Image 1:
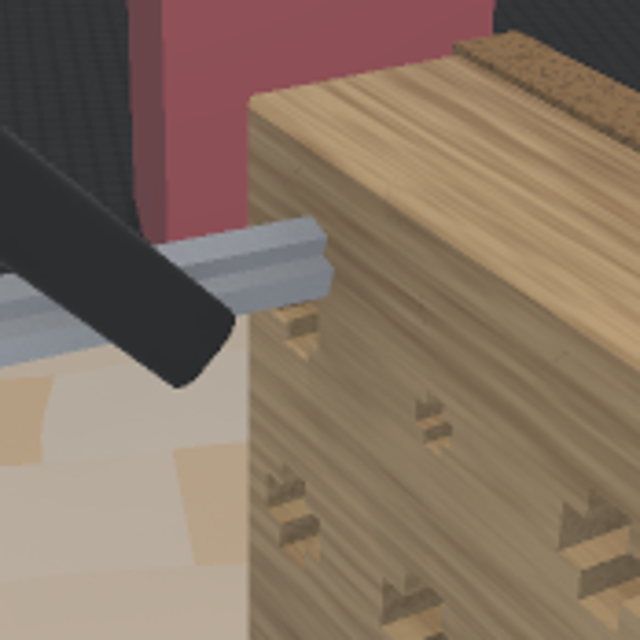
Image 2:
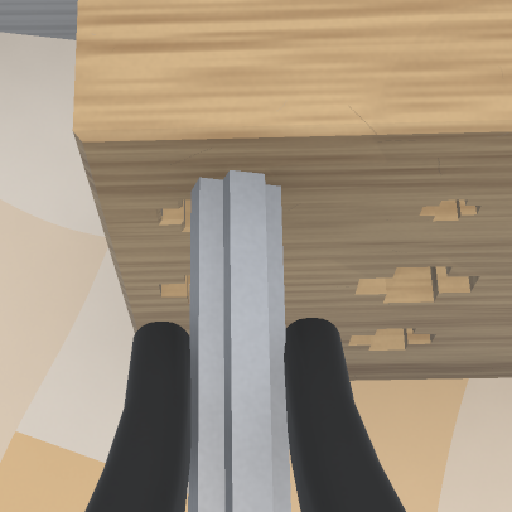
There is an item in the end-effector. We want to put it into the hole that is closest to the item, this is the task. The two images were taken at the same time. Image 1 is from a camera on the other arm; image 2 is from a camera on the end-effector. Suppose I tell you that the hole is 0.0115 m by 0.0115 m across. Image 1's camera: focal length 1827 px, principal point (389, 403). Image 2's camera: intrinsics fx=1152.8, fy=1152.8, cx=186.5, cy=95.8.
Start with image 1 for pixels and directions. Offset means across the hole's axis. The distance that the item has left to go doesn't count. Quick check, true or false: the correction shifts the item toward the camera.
False
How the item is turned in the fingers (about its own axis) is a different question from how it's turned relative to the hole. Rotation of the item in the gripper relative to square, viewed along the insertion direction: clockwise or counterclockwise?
Clockwise
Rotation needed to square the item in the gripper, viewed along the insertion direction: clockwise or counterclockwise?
Counterclockwise
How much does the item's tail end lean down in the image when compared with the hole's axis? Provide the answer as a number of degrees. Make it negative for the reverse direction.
-2
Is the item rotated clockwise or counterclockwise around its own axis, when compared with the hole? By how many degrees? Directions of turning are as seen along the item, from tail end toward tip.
clockwise, 16°
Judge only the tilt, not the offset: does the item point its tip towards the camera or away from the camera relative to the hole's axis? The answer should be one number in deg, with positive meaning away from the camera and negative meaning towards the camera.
0
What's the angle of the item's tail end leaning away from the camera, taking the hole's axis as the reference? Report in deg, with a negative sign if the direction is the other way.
0
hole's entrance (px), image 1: (295, 312)
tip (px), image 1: (311, 257)
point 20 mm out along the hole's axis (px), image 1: (169, 346)
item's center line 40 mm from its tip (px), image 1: (38, 313)
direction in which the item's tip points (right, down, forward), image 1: [0.84, -0.22, 0.49]
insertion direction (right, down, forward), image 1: [0.84, -0.25, 0.49]
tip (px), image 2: (235, 188)
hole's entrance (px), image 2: (202, 216)
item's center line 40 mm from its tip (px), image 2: (239, 506)
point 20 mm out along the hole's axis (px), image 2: (204, 357)
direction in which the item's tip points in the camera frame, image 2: [0.01, -0.88, 0.48]
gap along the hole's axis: 0.4 mm
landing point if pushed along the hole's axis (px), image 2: (235, 186)
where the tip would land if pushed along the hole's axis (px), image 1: (314, 256)
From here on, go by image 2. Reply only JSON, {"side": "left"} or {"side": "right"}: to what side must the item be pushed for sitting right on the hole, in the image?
{"side": "left"}
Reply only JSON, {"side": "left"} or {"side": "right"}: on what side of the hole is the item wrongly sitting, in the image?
{"side": "right"}
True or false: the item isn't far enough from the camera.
True
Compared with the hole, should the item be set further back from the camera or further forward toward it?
Further back
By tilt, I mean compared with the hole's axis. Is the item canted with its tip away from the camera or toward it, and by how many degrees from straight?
Tip away from the camera, 2°
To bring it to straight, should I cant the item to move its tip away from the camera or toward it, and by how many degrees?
Tip toward the camera, 2°
